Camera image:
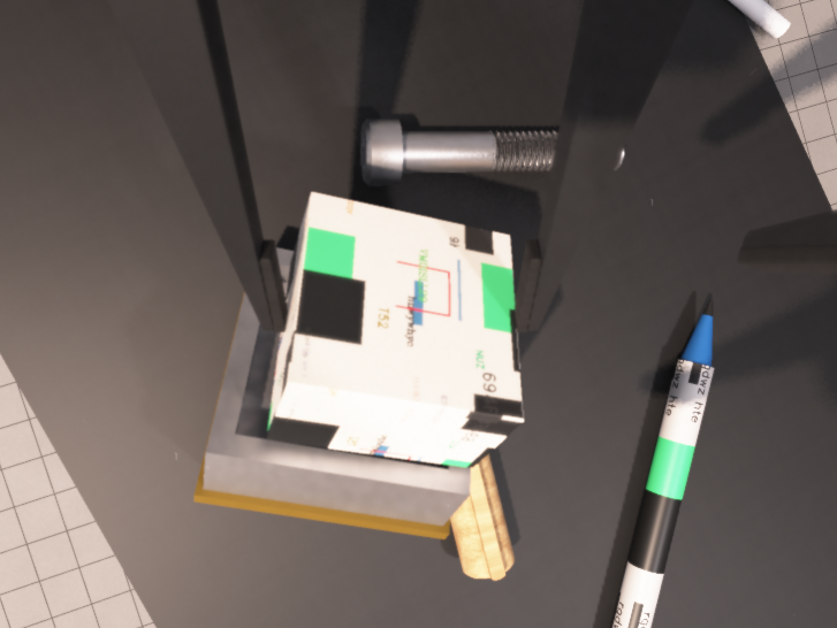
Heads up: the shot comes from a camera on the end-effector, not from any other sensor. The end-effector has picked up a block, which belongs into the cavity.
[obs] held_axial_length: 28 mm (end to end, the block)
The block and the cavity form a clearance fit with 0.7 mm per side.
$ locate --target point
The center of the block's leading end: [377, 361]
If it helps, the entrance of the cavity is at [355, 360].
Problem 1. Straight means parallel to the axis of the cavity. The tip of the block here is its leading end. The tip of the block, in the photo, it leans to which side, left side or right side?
left
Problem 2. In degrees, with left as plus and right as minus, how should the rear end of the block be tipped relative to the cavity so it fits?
+4°
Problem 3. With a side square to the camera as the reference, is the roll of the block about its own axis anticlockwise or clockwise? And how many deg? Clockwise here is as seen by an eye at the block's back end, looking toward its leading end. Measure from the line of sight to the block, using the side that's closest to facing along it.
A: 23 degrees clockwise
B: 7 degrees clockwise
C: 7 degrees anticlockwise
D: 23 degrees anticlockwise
D
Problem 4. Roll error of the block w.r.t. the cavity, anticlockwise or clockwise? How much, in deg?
3 degrees anticlockwise
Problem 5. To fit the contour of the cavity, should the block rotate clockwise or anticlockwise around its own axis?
Clockwise
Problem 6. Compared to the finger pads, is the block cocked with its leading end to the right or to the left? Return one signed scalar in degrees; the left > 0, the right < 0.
17
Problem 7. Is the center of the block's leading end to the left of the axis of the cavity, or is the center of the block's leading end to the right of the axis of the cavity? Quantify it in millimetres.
5.0 mm right
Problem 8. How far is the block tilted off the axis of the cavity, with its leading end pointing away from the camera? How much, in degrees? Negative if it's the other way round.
1
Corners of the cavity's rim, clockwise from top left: [273, 263], [454, 299], [448, 469], [235, 434]
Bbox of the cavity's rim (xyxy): [235, 263, 454, 469]
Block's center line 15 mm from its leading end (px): [394, 330]
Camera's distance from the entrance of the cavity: 17.9 cm
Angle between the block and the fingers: 18 degrees
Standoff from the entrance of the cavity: 3.2 mm
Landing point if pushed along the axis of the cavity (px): [374, 367]
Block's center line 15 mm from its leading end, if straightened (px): [391, 328]
